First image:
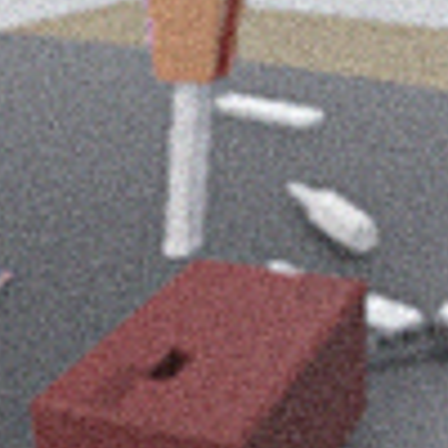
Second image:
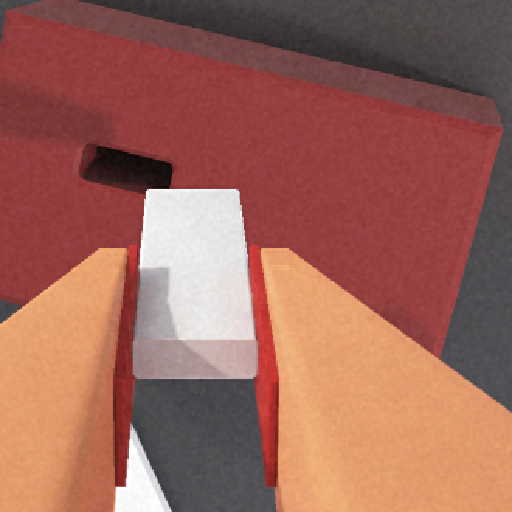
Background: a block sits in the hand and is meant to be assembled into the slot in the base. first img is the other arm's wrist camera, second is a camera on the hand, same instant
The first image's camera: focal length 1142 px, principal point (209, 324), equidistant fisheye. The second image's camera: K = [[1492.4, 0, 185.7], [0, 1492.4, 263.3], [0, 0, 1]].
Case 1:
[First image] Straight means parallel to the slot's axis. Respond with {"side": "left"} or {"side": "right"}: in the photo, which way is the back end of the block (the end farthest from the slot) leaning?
{"side": "right"}
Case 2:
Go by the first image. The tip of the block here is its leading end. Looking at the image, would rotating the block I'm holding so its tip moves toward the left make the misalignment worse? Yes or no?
Yes
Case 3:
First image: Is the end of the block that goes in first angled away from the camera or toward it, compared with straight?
toward
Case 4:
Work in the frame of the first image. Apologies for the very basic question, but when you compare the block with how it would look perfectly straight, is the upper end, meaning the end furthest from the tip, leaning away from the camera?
Yes
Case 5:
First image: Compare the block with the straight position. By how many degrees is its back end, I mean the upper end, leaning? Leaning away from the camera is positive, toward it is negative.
+7°
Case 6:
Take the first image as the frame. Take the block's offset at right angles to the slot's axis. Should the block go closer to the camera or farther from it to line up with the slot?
Closer
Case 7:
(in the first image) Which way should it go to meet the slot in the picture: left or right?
Left
